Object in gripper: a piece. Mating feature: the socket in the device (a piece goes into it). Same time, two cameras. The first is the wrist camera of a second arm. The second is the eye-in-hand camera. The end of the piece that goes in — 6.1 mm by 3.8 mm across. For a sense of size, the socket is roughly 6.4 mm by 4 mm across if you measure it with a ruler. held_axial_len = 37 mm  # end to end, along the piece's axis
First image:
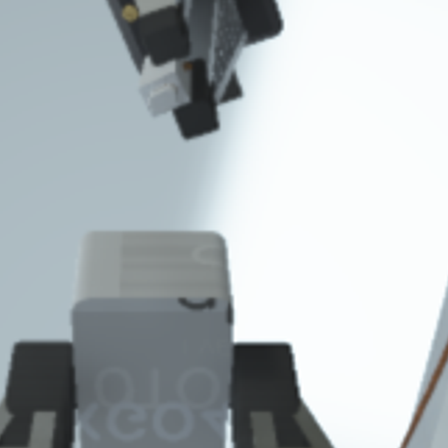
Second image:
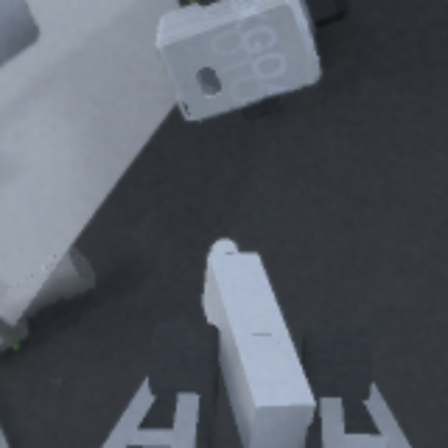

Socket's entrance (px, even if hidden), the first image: (166, 273)
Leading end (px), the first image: (162, 101)
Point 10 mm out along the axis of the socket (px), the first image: (165, 234)
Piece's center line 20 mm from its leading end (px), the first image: (166, 78)
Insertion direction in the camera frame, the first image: [0.00, 0.68, -0.74]
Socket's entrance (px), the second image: (208, 82)
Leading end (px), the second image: (222, 256)
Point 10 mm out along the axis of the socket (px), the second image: (208, 103)
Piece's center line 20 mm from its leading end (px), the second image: (251, 342)
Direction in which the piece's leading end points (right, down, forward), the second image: [-0.21, -0.61, 0.76]
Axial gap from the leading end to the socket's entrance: 62.8 mm
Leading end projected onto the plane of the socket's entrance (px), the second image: (222, 78)
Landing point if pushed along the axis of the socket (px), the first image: (166, 291)
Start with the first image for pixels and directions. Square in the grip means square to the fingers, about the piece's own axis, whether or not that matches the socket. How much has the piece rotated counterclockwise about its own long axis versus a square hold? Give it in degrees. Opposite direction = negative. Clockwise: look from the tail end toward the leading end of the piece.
-7
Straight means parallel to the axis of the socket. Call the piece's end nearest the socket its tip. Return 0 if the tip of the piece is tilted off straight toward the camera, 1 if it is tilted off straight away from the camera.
0
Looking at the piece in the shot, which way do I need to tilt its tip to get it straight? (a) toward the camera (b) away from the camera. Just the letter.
b
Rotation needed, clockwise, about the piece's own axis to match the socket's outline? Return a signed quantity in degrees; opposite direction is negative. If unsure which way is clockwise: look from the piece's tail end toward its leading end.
-27
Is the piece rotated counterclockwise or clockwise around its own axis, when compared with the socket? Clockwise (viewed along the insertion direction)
Clockwise
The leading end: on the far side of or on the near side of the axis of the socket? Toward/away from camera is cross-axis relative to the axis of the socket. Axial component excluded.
Far side
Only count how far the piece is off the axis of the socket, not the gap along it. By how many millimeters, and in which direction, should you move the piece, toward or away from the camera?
2.9 mm toward the camera
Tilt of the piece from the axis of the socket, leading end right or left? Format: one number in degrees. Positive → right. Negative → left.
-2
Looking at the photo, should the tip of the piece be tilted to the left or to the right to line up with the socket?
To the right.
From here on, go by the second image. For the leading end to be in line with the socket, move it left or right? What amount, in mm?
2.7 mm left
